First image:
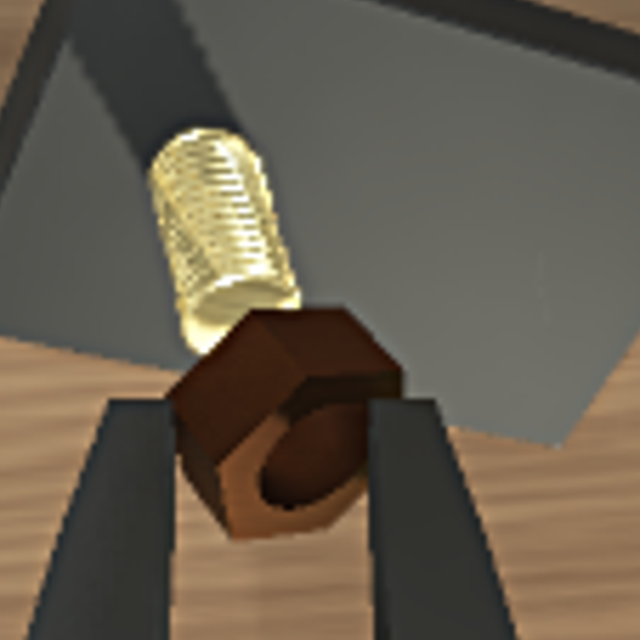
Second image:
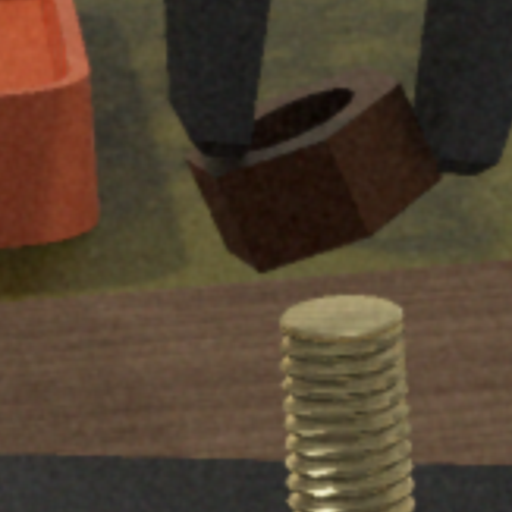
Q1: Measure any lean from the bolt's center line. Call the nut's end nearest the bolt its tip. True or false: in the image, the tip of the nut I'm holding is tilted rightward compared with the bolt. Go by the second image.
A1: True
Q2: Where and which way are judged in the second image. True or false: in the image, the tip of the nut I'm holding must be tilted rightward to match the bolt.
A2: False
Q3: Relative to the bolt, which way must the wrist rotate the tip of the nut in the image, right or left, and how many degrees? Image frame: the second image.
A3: Left, 20.2 degrees
